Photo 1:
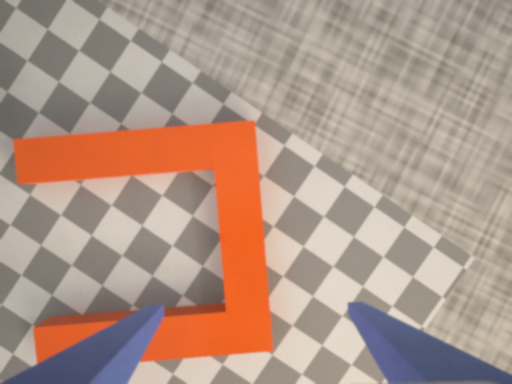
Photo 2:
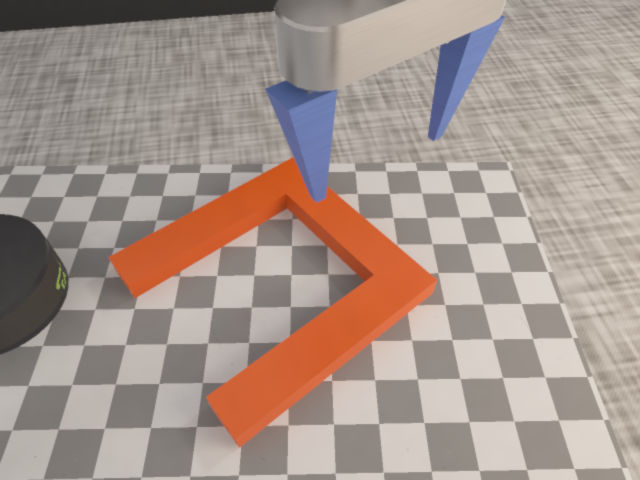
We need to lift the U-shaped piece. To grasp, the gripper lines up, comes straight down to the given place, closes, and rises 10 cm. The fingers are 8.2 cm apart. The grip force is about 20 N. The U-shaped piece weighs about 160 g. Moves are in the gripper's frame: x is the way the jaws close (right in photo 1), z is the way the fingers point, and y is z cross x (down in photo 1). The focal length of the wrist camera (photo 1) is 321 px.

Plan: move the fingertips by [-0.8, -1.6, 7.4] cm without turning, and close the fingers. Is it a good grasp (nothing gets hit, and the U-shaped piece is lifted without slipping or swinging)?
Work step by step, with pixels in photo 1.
Open fingertips: [182, 242] and [303, 240]
Their height above the table: 0.4 cm
Way in: clear.
The fingers overlap it by 1.1 cm from their tips.
Width at the pads: 2.8 cm
Once gripped, the pads press on it head-on.
Weight: about 160 g
Center of mass: [170, 242], 4.9 cm horizontally from the middle of where it's gripped
The pads can hold that.
Answer: Yes.
